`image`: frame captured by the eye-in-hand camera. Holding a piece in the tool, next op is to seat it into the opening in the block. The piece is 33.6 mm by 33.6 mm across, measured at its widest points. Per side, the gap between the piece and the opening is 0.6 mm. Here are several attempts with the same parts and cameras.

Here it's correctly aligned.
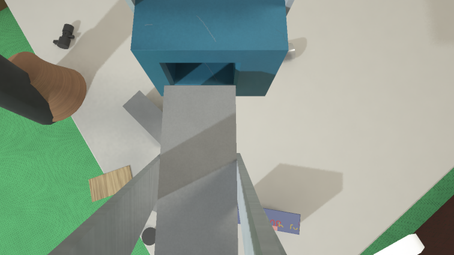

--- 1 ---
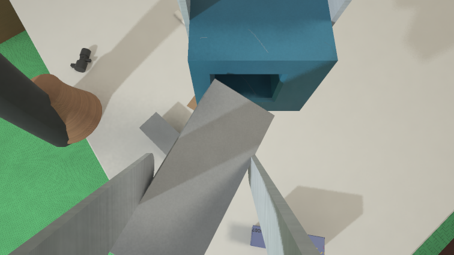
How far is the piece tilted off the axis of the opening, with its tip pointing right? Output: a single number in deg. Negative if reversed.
29

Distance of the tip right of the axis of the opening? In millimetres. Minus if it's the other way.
-5.6

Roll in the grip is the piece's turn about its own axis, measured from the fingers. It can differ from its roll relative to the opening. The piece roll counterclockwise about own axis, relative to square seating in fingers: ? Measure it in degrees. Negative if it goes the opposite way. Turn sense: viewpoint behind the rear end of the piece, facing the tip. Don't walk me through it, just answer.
-14

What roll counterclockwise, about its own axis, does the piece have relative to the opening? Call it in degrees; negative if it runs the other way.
-14

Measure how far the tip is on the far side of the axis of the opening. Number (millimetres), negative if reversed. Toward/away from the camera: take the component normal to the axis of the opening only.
-4.9
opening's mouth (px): (245, 89)
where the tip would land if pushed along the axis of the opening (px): (235, 86)

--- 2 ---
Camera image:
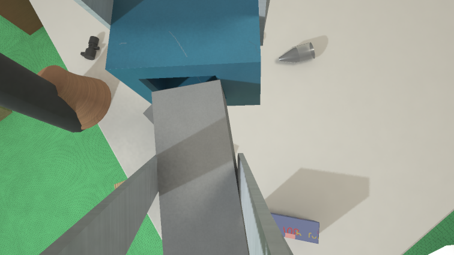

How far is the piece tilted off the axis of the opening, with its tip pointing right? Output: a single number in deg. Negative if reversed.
-8

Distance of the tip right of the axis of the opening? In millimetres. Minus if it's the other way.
2.9

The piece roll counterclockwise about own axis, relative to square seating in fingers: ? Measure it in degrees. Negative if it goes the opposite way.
6

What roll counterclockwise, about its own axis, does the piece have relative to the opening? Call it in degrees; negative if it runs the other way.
-1

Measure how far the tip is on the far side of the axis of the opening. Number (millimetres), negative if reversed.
0.5
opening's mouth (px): (187, 89)
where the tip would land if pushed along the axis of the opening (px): (192, 90)

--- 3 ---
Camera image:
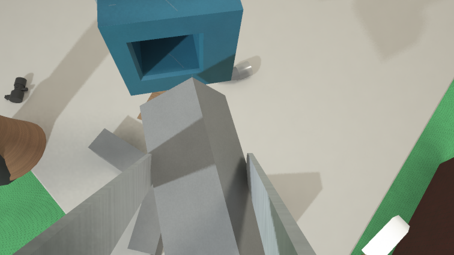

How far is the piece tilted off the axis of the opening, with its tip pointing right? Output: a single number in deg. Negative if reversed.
-4

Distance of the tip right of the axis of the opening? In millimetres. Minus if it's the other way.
4.7

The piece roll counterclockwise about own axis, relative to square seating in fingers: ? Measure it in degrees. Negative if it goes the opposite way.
30

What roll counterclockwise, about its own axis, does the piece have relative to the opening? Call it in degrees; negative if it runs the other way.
33

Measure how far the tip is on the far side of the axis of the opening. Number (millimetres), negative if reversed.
4.1
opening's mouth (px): (169, 59)
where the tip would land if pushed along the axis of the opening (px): (178, 61)

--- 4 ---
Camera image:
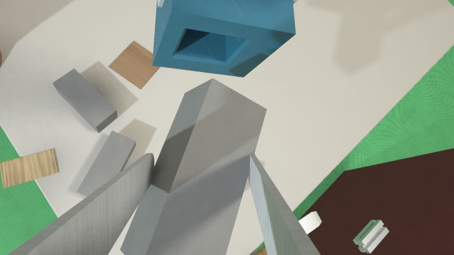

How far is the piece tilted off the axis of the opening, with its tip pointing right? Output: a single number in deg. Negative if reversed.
18

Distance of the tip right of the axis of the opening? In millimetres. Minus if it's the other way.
8.5

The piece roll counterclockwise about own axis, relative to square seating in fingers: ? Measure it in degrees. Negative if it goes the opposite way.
-31

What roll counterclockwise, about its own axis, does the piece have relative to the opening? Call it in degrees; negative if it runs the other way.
-10

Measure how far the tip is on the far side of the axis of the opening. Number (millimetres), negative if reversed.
-8.8
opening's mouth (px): (209, 49)
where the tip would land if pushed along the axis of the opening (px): (223, 42)

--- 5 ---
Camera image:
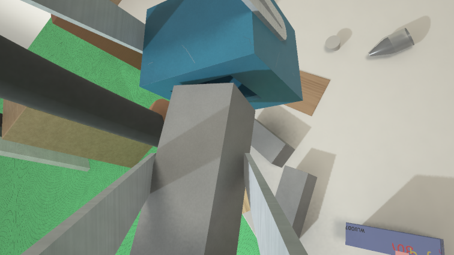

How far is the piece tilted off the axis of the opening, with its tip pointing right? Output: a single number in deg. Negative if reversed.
10

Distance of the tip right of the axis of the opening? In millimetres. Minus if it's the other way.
-0.7

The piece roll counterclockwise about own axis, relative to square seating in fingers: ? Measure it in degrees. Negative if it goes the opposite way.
24

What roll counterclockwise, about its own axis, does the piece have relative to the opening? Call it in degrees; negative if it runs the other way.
-7

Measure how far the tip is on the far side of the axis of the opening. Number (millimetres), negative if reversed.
-10.0
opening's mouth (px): (217, 94)
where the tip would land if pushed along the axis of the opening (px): (216, 88)

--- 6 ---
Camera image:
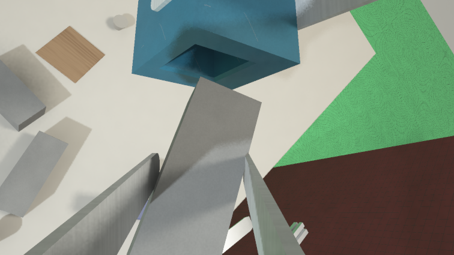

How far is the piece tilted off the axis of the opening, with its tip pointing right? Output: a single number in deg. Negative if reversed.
17

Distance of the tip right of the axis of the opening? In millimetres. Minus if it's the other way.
8.7

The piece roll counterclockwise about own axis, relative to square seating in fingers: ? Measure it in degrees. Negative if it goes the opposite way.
-17

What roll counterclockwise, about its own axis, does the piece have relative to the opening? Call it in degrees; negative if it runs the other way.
21

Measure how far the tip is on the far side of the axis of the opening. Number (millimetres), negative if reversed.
4.2
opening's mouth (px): (206, 66)
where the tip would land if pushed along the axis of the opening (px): (221, 68)
